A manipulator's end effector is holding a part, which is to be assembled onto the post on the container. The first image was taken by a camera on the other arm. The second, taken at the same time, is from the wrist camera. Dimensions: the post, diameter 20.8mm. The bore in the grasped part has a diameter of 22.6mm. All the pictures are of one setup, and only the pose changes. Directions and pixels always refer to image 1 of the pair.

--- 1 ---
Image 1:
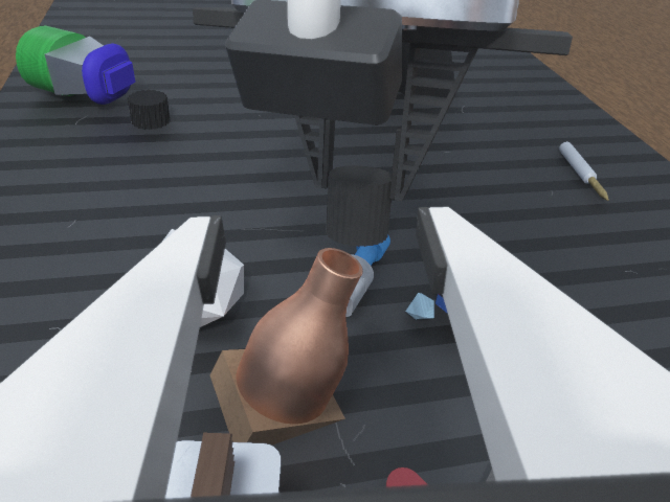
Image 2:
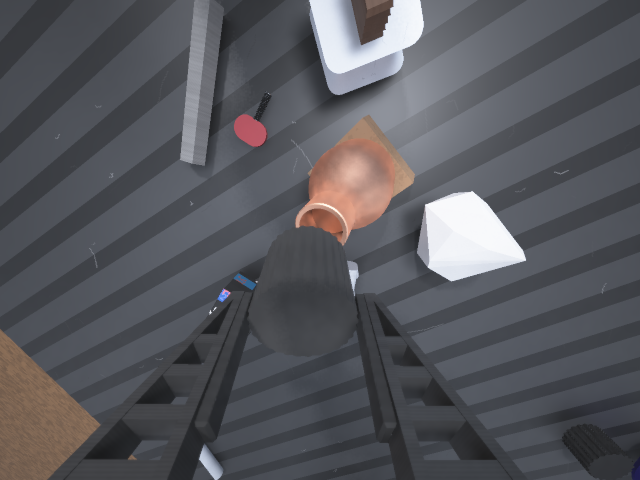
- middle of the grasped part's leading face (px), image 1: [356, 233]
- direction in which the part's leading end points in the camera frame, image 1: [-0.05, 0.90, 0.43]

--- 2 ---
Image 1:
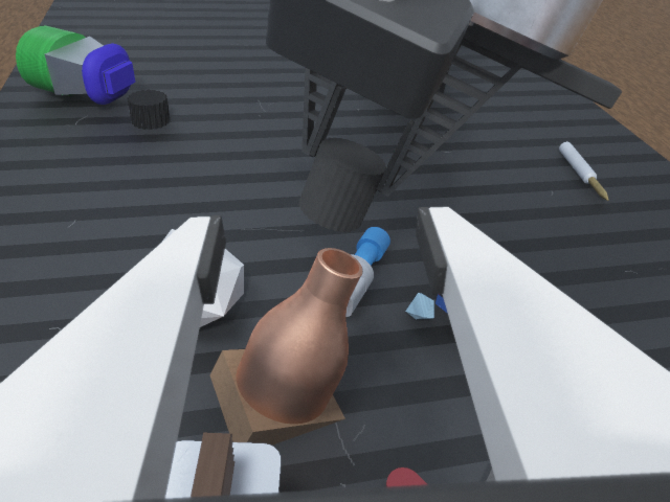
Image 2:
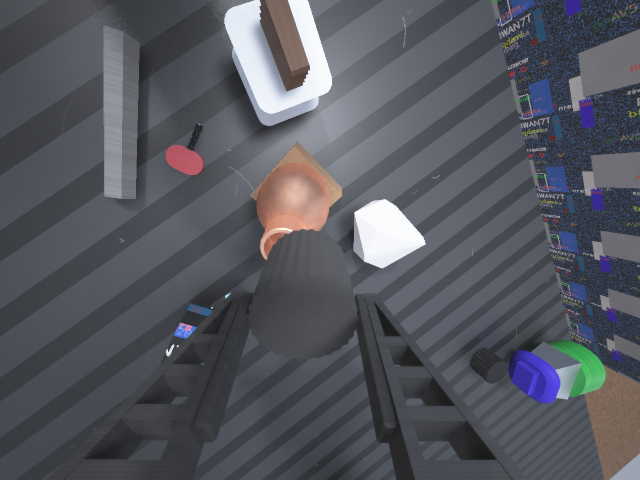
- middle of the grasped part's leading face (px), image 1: [330, 211]
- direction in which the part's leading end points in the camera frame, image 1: [-0.34, 0.77, 0.54]

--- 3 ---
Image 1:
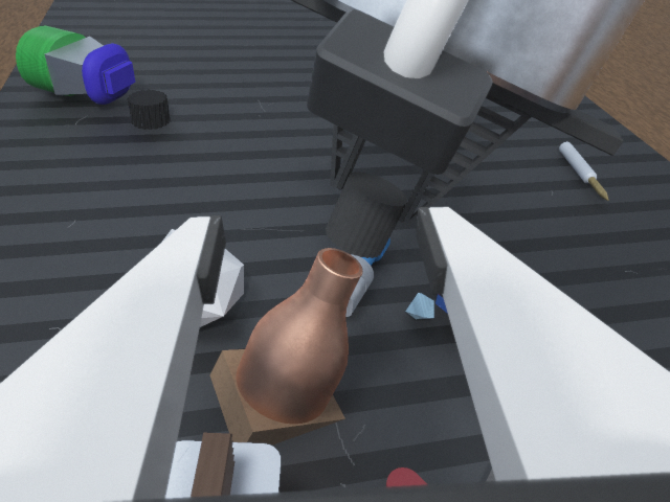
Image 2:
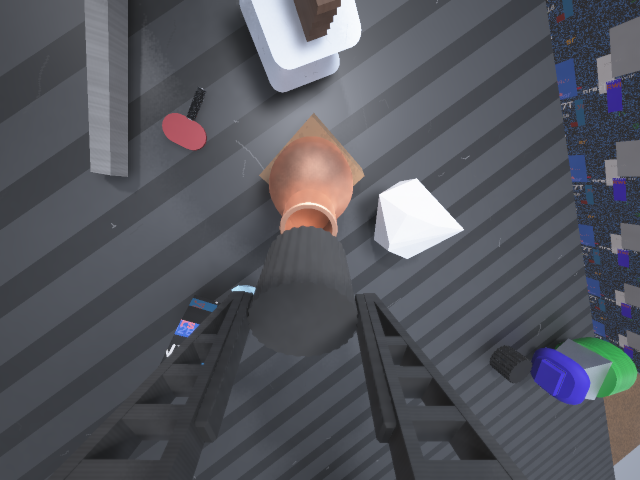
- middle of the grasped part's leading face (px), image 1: [354, 239]
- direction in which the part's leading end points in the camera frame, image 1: [-0.37, 0.80, 0.48]

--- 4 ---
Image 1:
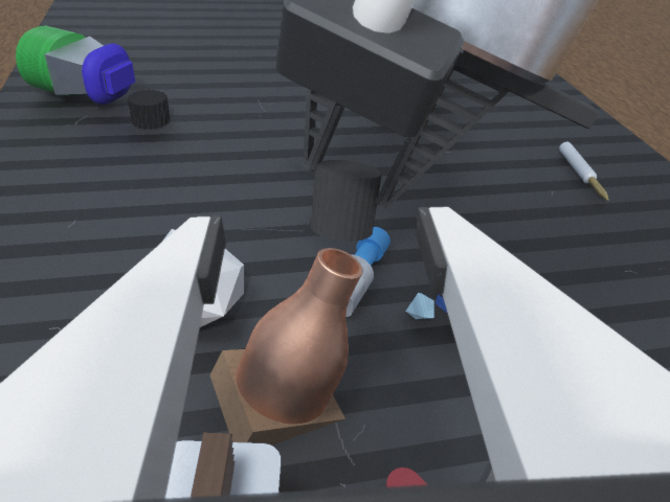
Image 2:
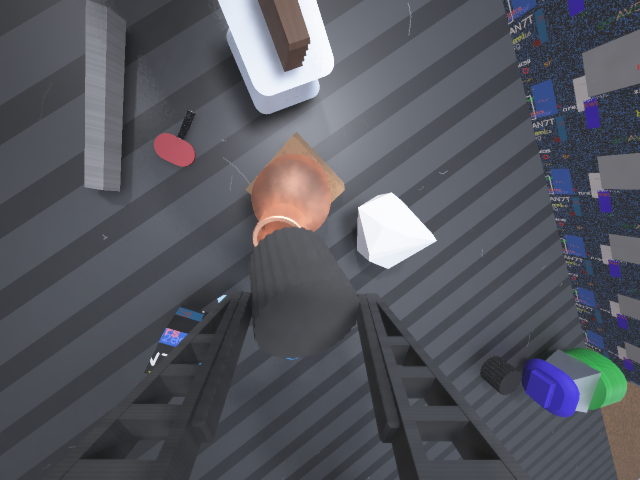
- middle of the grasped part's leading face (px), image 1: [341, 228]
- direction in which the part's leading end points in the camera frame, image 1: [-0.12, 0.91, 0.40]

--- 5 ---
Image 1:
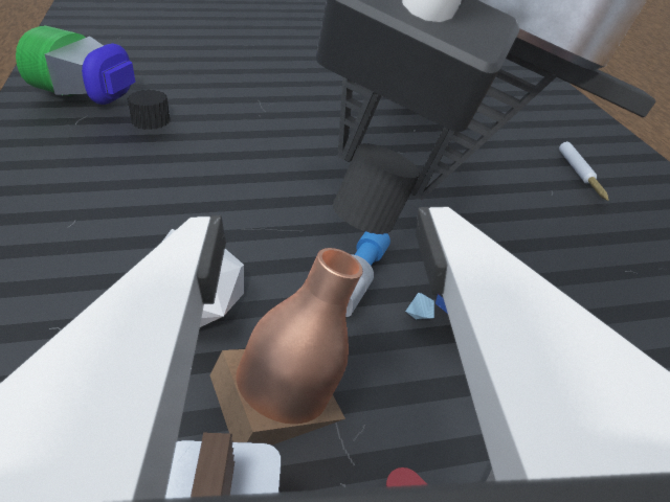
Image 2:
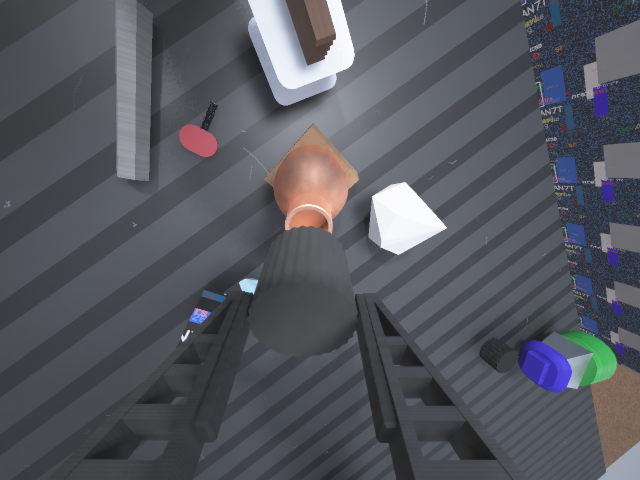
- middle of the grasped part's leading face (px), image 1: [362, 215]
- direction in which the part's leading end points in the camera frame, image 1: [-0.37, 0.80, 0.48]

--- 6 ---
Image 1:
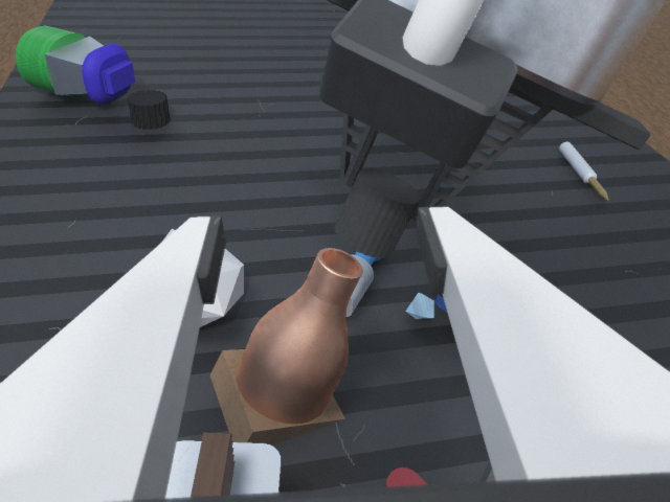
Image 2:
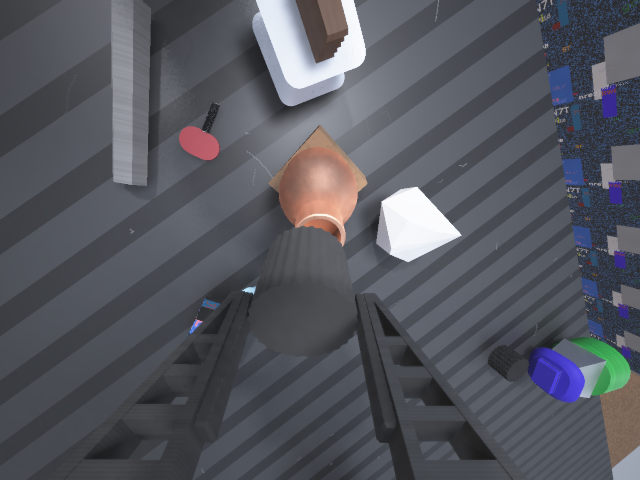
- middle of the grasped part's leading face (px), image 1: [363, 238]
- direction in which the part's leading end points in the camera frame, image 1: [-0.37, 0.80, 0.48]
